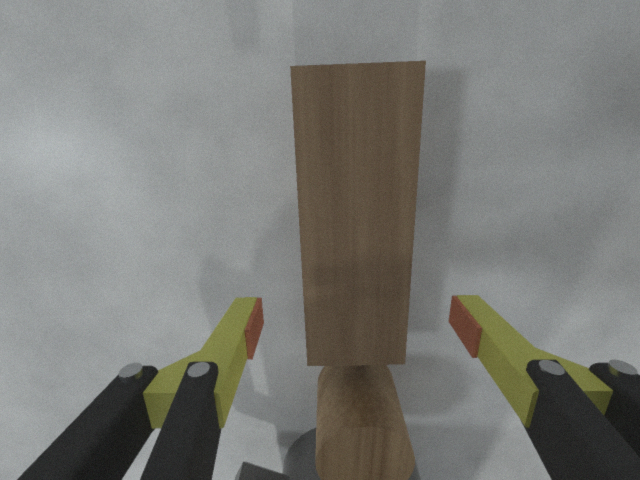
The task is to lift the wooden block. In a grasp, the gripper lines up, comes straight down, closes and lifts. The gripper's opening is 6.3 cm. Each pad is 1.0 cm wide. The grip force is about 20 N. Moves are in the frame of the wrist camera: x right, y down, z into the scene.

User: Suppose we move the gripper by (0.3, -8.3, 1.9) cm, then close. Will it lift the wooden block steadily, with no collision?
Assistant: Yes

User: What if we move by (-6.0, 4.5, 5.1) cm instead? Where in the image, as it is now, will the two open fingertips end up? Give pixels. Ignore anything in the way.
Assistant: (161, 377) and (286, 376)

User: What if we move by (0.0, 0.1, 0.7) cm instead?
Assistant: (266, 309) and (441, 308)

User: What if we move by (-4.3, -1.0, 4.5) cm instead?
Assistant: (191, 268) and (321, 266)
